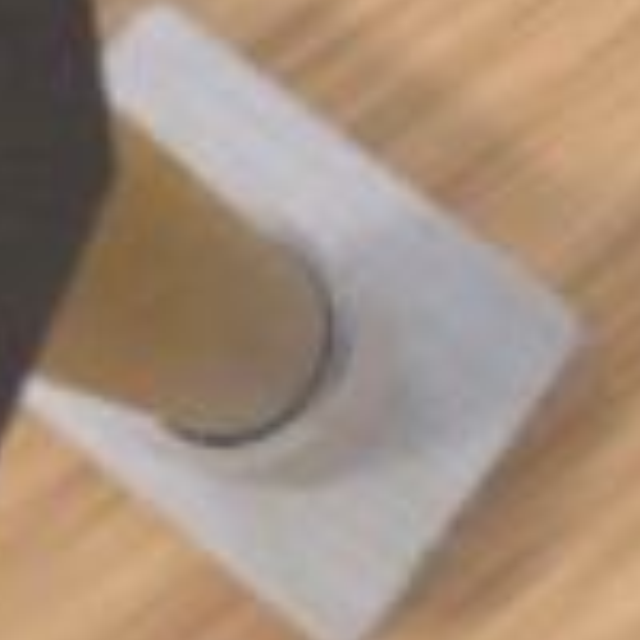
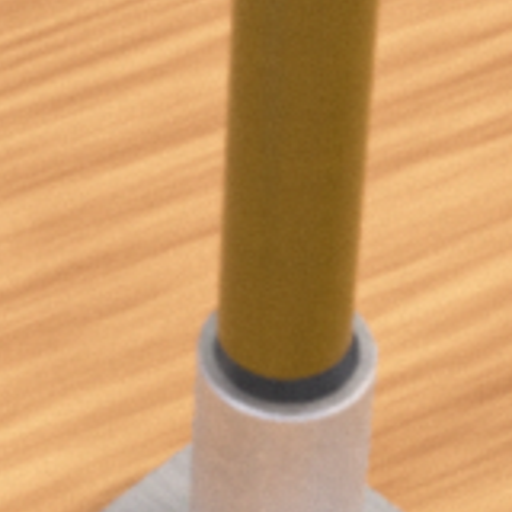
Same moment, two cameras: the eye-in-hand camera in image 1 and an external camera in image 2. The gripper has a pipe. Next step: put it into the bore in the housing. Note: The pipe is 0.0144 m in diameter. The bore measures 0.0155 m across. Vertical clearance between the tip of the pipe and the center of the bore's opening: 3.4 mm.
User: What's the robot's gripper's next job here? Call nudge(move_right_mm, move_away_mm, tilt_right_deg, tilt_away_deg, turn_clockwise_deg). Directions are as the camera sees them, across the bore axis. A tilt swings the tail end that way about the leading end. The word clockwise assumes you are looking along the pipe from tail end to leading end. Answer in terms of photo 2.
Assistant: nudge(0.4, 0.0, 0, 0, 0)
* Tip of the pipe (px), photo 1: [228, 333]
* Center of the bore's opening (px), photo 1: [229, 338]
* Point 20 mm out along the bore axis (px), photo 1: [182, 311]
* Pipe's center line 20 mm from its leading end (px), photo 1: [181, 306]
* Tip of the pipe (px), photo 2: [284, 326]
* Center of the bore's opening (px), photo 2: [287, 348]
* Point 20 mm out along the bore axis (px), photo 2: [296, 217]
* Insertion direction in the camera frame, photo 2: [-0.03, 0.75, 0.66]
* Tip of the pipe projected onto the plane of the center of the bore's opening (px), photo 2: [283, 348]
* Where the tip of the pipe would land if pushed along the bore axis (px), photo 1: [235, 337]
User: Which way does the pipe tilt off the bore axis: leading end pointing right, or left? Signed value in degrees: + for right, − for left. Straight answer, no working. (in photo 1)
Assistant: -0.2
